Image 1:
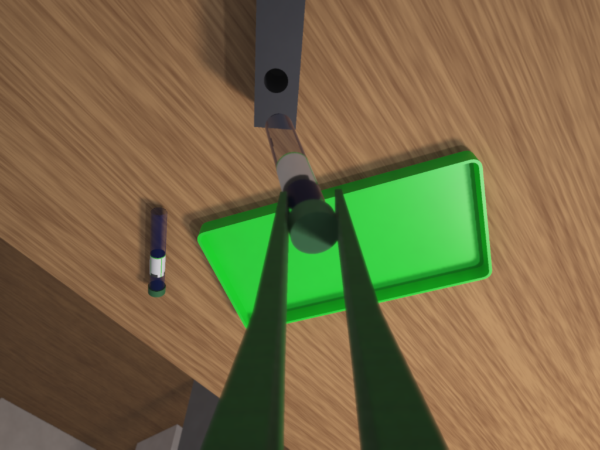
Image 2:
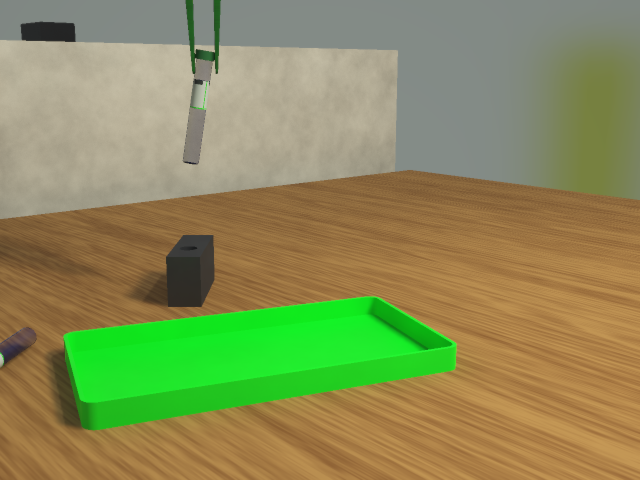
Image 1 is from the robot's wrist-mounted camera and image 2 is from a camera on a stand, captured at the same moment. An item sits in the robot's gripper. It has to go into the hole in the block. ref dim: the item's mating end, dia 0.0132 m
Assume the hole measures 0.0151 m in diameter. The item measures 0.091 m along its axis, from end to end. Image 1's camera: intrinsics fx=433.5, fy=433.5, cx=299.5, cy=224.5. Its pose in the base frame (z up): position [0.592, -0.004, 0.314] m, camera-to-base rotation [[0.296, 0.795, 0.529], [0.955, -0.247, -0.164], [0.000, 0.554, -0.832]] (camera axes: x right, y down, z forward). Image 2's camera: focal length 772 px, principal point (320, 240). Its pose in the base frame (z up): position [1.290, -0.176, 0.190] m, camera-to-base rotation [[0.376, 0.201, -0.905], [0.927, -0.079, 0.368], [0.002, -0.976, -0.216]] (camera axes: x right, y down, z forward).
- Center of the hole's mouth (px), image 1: (276, 80)
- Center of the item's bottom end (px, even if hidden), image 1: (278, 126)
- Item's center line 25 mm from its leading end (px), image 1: (285, 147)
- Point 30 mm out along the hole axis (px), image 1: (273, 95)
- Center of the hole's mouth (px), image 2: (188, 248)
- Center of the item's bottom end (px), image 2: (190, 163)
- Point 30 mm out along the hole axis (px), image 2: (187, 213)
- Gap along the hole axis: 72.4 mm
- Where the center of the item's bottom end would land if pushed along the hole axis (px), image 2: (193, 248)
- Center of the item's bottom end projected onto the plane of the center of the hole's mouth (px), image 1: (283, 83)

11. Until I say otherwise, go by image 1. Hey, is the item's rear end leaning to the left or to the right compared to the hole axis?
Right

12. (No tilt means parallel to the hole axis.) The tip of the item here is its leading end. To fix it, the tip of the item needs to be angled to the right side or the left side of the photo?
It needs to be angled to the right side.
